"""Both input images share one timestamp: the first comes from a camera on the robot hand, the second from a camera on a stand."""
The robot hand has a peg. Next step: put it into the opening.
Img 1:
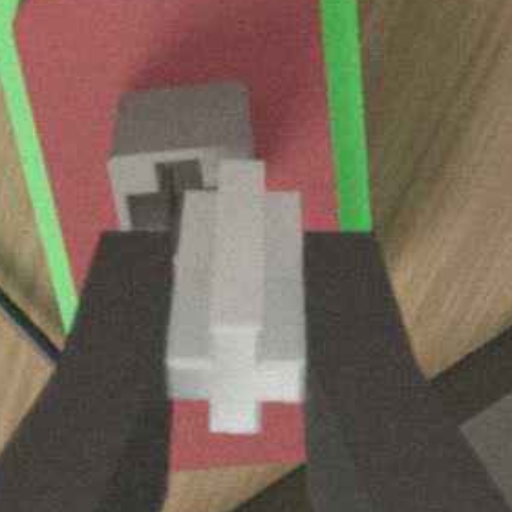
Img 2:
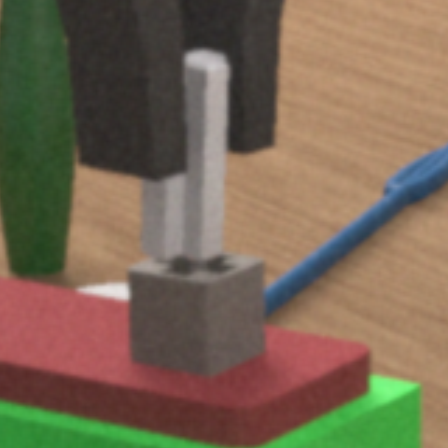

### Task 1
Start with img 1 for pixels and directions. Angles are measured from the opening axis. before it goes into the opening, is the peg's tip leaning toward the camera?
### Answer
no
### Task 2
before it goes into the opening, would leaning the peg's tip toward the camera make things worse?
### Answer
no
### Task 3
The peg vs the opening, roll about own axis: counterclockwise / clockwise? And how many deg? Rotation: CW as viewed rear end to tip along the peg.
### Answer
clockwise, 7 deg
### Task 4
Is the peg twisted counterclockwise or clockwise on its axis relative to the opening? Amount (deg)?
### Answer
clockwise, 7 deg
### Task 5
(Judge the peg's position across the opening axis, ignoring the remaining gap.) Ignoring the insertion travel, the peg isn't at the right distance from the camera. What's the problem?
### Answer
It's too close to the camera.
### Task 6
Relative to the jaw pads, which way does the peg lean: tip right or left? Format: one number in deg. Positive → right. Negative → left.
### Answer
1
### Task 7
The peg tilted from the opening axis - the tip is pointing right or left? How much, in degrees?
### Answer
right, 2 deg
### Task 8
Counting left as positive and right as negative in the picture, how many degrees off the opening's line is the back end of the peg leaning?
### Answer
2°
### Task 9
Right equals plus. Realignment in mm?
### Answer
-6.9 mm
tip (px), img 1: [242, 206]
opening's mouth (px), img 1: [185, 208]
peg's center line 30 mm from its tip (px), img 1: [236, 369]
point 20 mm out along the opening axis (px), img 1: [179, 312]
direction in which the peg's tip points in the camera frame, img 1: [0.02, -0.53, 0.85]
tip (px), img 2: [181, 251]
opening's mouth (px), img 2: [196, 263]
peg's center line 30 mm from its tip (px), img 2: [186, 71]
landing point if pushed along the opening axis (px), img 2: [181, 276]
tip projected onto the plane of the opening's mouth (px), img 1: [242, 186]
